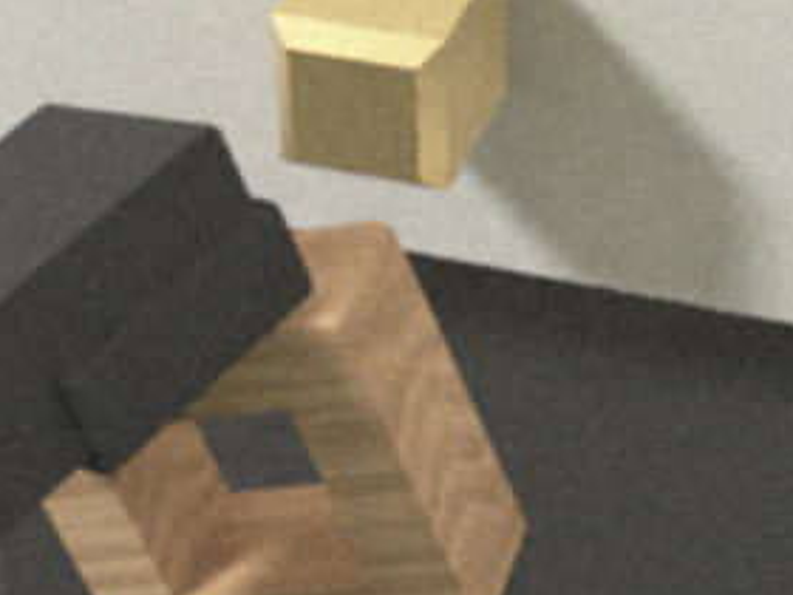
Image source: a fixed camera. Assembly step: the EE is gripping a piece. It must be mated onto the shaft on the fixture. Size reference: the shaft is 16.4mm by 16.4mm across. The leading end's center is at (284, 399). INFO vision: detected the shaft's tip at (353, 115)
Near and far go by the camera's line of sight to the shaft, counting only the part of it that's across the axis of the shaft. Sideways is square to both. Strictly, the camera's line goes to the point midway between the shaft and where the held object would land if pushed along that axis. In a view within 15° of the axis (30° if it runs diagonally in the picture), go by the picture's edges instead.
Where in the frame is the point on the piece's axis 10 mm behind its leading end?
(243, 484)

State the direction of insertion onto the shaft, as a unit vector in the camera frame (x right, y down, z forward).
[0.36, -0.53, 0.77]

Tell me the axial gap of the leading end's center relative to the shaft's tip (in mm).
38.6 mm

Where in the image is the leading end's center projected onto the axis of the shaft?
(185, 377)

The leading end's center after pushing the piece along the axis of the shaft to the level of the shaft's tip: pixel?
(441, 132)

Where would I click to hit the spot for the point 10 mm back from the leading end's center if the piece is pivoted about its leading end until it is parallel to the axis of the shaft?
(235, 481)

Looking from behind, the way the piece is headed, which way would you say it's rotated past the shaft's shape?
Counterclockwise.

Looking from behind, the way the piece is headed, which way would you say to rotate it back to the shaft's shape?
Clockwise.

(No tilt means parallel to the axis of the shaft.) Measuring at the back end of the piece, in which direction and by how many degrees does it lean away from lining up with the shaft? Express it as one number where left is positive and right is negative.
-3°

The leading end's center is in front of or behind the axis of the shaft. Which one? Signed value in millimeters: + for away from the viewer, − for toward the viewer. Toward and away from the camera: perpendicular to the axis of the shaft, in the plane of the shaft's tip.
-3.7

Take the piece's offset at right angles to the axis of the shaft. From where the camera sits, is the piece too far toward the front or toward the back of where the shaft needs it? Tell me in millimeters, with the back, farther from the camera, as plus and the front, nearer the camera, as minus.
-3.7 mm
